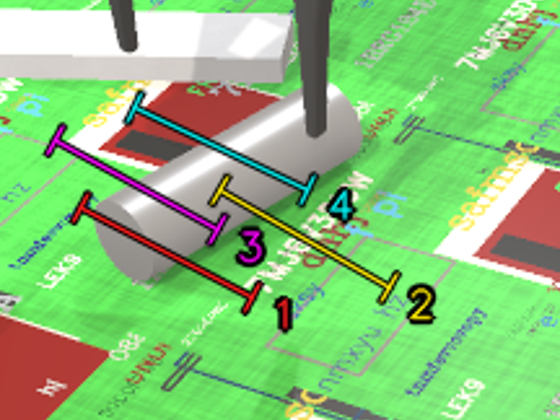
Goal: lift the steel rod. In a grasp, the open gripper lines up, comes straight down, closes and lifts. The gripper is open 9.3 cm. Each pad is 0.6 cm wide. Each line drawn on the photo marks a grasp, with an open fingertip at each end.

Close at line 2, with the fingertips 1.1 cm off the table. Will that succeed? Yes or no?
No
